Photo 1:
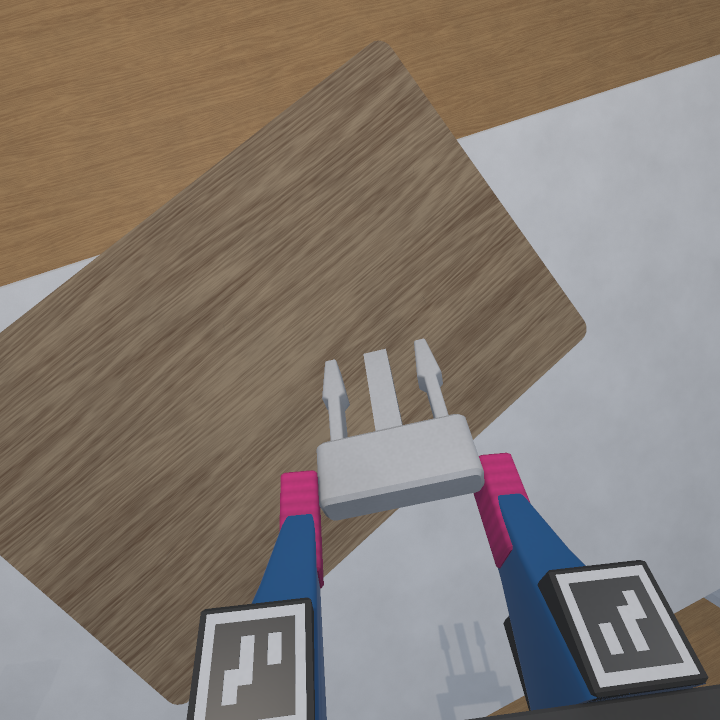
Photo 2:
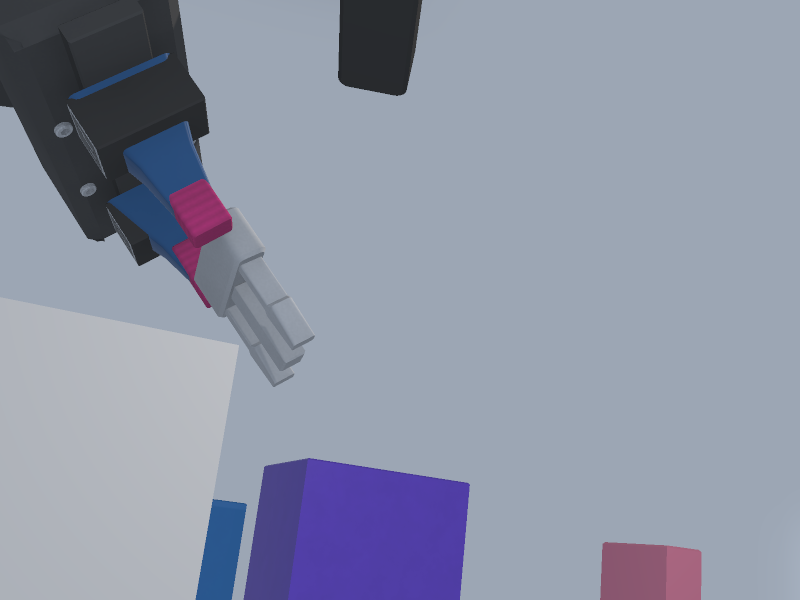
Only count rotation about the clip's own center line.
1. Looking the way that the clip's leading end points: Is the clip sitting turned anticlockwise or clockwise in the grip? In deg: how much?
13° anticlockwise

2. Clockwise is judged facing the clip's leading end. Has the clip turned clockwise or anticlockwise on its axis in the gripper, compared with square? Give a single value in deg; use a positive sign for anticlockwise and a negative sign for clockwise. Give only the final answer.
-13
